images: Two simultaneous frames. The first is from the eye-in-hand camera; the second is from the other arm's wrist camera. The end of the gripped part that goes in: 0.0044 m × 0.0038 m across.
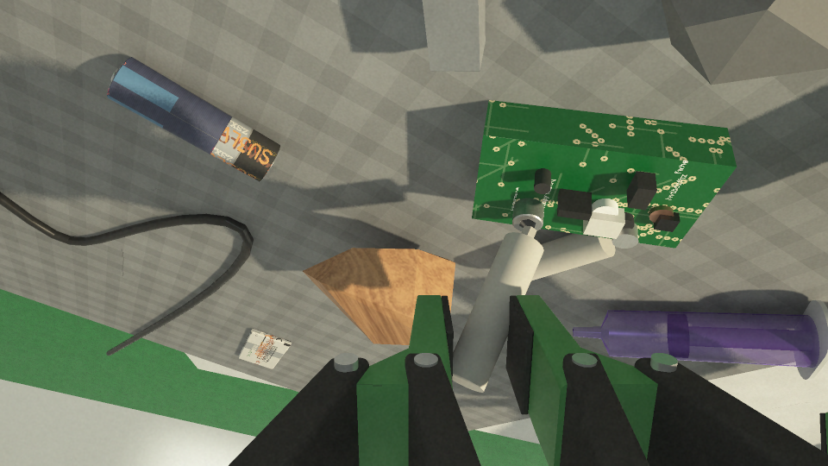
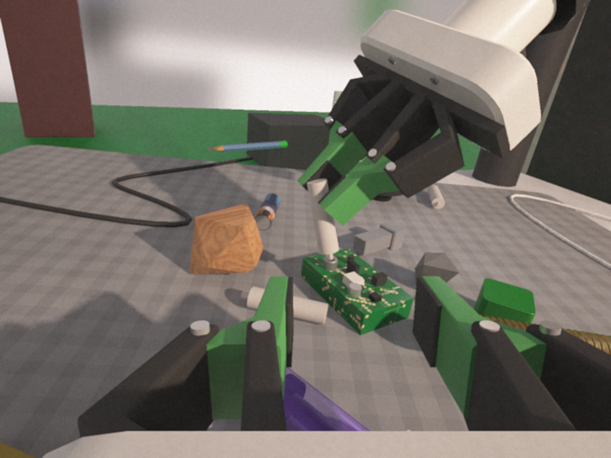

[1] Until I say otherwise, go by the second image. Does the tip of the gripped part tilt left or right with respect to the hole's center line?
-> right
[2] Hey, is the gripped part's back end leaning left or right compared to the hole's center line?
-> left
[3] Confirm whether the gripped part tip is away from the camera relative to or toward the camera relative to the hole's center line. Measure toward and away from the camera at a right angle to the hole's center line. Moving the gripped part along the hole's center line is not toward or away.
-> toward
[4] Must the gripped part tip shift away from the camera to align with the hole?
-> yes
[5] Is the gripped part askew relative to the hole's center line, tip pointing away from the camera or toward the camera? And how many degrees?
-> toward, 6°
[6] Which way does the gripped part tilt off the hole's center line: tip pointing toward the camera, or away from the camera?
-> toward
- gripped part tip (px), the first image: x=530, y=229
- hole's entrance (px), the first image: x=527, y=224
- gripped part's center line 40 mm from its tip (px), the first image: x=477, y=351
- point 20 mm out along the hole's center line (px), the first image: x=522, y=282
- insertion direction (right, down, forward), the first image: [0.19, -0.80, 0.56]
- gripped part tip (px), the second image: x=330, y=258
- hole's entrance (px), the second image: x=330, y=258
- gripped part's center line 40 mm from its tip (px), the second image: x=319, y=196
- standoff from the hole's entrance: 0.8 mm
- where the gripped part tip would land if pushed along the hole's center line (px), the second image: x=330, y=259
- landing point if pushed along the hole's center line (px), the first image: x=530, y=227
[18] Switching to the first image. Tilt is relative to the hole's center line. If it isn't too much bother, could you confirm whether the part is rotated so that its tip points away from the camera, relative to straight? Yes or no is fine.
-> No
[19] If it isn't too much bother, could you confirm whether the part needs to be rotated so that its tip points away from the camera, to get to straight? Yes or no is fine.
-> Yes
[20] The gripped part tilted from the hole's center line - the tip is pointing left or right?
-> right
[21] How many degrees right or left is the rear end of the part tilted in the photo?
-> 17° left.
